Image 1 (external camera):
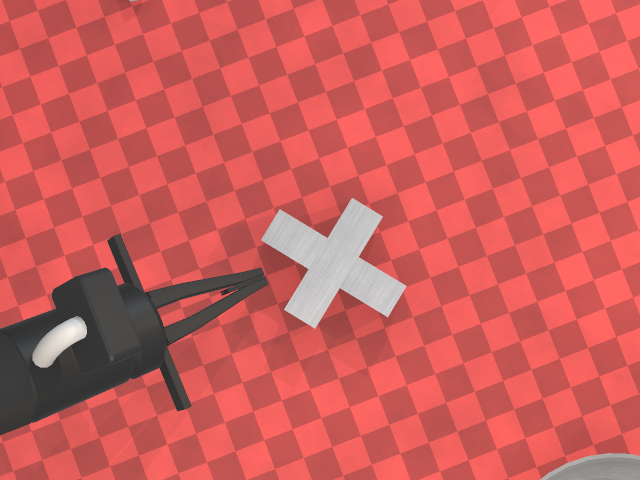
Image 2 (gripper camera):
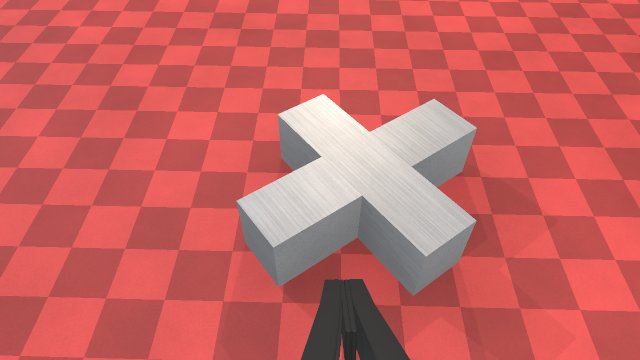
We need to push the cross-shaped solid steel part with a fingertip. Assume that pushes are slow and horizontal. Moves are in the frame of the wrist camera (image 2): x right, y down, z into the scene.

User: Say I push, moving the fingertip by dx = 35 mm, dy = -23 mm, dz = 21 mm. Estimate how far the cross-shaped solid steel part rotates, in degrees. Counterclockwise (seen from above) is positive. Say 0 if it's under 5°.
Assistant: 21

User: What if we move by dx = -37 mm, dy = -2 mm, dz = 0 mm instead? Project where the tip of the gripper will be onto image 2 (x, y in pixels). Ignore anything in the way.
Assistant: (244, 289)
